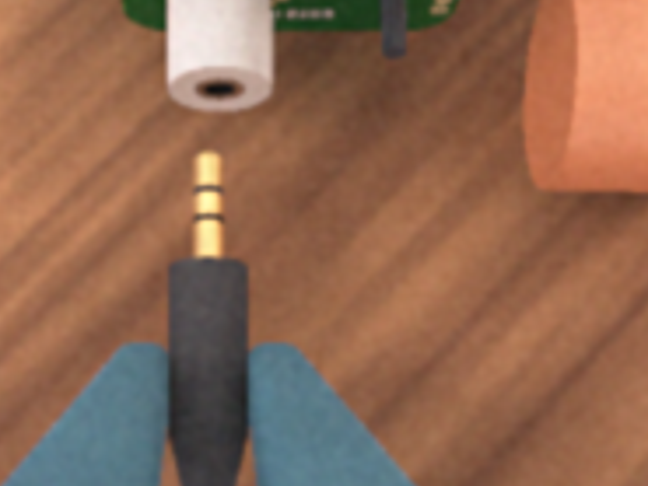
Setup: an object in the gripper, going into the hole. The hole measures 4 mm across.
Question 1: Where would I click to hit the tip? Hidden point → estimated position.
[208, 156]
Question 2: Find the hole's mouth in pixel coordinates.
[219, 89]
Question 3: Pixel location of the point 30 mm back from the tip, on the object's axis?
[208, 400]
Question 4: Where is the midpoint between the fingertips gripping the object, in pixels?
[208, 382]
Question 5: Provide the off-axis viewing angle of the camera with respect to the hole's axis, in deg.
64.8 deg
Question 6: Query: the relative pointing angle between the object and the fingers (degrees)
64.1 deg
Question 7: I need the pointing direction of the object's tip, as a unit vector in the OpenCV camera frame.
[0.00, -0.98, 0.20]
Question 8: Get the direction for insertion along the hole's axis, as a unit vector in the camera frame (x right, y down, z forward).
[0.00, -0.98, 0.21]
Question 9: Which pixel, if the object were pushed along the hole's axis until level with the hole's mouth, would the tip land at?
[208, 95]
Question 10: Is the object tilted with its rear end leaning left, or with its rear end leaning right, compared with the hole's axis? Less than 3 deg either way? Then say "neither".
neither
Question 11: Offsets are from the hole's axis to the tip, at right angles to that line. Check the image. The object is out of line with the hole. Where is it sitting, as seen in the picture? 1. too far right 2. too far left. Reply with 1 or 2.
2
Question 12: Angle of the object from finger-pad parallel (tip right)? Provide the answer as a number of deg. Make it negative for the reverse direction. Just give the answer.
0.0
